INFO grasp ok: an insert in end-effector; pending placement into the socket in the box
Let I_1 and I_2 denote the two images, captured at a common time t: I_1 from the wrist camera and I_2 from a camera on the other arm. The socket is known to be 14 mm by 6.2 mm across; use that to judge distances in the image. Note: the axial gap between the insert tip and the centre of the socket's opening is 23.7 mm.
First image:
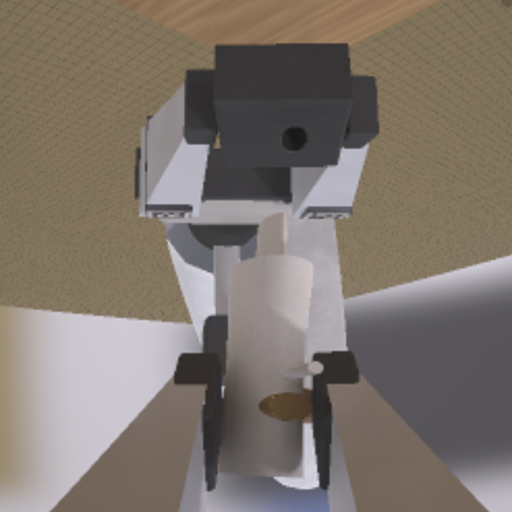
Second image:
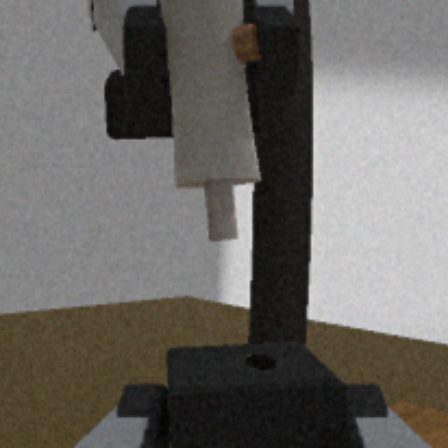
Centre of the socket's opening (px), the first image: (294, 140)
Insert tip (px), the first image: (273, 221)
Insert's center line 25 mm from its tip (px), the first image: (266, 332)
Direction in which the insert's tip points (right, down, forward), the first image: [0.06, -0.92, 0.38]
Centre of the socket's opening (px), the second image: (260, 361)
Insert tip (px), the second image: (224, 240)
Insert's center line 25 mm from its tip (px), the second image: (212, 119)
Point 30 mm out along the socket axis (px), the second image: (256, 208)
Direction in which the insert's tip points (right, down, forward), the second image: [0.10, 0.99, 0.04]
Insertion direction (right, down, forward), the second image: [0.03, 1.00, 0.08]
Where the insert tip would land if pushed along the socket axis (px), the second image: (228, 354)
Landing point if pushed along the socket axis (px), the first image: (271, 125)
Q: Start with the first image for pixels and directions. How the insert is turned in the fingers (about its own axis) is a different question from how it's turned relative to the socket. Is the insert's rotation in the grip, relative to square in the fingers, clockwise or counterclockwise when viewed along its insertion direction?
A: Clockwise
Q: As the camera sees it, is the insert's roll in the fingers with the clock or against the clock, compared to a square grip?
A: with the clock
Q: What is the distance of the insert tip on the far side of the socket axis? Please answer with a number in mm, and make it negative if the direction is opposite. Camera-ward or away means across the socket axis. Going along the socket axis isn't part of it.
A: -8.0
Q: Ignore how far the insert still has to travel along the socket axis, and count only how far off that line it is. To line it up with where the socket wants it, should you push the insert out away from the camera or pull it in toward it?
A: Push out
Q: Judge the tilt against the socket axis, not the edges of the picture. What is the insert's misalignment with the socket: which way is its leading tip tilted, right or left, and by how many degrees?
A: Right, 4 degrees
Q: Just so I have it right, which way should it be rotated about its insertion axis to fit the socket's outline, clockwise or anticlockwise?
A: Anticlockwise
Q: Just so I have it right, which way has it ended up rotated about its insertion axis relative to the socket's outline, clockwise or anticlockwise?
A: Clockwise
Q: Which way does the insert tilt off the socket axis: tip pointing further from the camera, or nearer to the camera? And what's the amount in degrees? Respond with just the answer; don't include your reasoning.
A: 3° further
